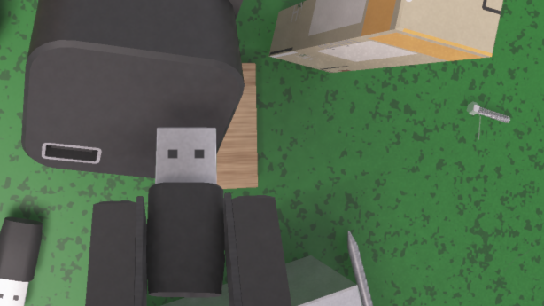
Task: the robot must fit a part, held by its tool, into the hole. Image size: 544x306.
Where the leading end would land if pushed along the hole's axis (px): (185, 96)
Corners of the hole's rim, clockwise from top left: (46, 144), (98, 150), (96, 161), (44, 156)
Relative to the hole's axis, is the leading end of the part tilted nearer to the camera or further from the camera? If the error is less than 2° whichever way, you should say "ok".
Nearer
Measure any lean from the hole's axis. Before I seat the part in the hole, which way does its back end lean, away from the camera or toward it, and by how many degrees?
Away from the camera, by 19 degrees.
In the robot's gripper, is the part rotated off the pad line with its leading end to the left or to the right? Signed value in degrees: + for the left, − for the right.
-3
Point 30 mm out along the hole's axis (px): (58, 271)
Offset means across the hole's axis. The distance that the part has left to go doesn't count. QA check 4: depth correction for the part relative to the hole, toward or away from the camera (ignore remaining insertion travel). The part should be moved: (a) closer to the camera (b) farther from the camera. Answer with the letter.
b
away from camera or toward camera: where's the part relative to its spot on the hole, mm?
toward camera, 21.5 mm
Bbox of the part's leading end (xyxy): [156, 126, 216, 134]
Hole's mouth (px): (71, 153)
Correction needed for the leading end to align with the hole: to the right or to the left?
Left
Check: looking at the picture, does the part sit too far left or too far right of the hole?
Too far right
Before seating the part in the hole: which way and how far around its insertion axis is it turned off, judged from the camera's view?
counterclockwise 14°
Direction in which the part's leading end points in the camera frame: [0.01, -0.91, 0.42]
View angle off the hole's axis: 53°
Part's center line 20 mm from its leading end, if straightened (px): (190, 216)
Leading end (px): (186, 130)
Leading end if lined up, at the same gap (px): (67, 186)
